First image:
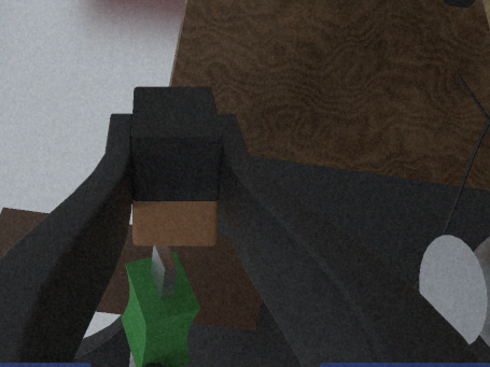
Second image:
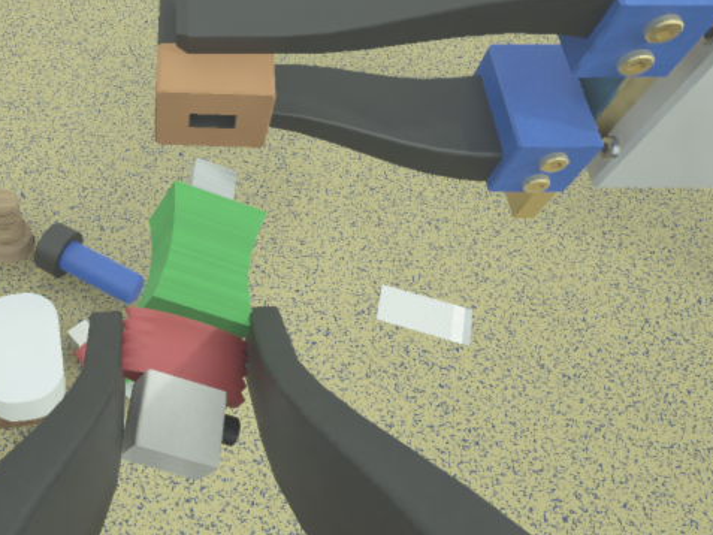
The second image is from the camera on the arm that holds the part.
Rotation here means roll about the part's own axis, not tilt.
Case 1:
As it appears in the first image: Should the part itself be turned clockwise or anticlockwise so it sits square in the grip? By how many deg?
clockwise, 20°

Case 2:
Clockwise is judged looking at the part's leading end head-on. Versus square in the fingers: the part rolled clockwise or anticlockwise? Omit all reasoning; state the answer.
anticlockwise
